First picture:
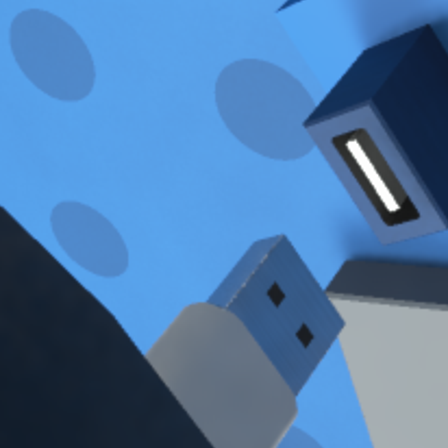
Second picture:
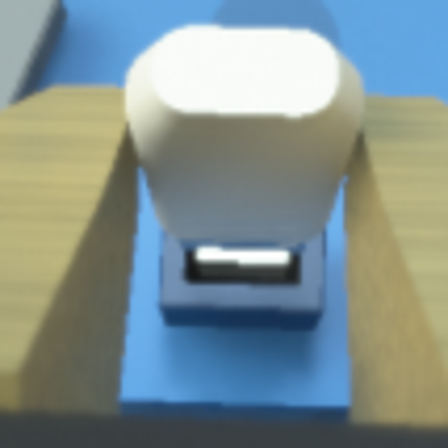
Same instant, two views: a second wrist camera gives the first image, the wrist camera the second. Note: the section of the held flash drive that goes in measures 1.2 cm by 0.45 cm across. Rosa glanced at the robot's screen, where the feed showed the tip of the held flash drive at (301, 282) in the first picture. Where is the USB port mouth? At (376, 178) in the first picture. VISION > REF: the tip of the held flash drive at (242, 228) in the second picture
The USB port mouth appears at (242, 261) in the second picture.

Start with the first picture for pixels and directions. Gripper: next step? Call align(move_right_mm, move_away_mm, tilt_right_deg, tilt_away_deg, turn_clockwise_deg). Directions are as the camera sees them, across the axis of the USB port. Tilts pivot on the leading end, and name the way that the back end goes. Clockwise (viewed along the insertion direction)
align(0.0, -0.3, 0, 0, 0)
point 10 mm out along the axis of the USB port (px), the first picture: (337, 232)
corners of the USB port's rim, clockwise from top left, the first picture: (329, 138), (364, 126), (422, 217), (387, 227)
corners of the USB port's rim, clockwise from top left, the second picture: (184, 235), (302, 239), (301, 287), (182, 283)
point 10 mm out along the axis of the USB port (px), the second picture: (243, 245)
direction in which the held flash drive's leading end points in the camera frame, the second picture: [0.04, 0.23, 0.97]
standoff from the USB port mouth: 18 mm
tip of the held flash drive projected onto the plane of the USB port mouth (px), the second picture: (241, 259)
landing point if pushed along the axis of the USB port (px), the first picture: (375, 179)
